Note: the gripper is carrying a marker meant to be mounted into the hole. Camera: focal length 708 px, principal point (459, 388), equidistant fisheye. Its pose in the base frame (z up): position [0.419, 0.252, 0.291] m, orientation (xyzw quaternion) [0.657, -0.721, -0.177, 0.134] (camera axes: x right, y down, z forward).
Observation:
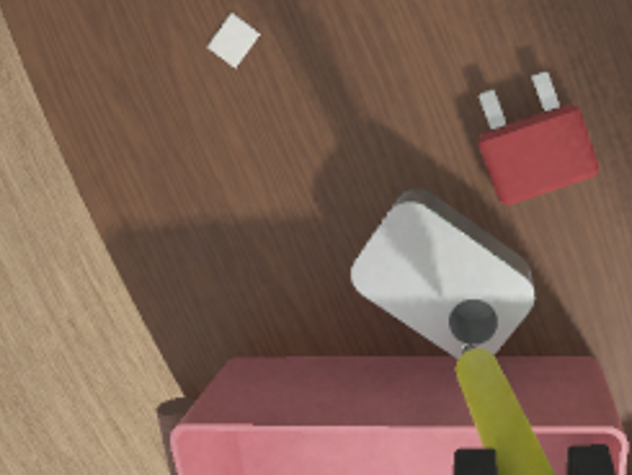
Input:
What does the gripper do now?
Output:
Swing the marker's back end 11° to the left, pivoting on its leading end. Shift the marker 2.0 mm to the right and 3.9 mm toward the viewer. Then push it straight in.

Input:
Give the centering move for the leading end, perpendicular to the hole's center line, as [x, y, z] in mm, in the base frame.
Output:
[3.5, -2.6, 0.0]

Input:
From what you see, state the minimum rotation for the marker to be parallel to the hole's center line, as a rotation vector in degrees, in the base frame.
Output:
[-11, 1, 0]

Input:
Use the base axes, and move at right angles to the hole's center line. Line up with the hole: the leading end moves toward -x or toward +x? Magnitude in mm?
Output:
3.5 mm +x

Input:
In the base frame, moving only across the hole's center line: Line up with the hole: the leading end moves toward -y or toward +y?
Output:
-y
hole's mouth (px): (473, 322)
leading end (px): (466, 345)
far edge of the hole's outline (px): (471, 344)
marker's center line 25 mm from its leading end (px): (478, 371)
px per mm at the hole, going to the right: 2.5
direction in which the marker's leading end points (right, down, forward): [-0.15, -0.42, 0.89]

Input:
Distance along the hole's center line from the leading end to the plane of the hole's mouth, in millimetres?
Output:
Hard to tell at this size: about 0 to 29 mm. A closer look would help.
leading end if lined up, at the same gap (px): (472, 335)
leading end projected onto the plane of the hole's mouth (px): (467, 331)
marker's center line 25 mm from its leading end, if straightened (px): (464, 372)
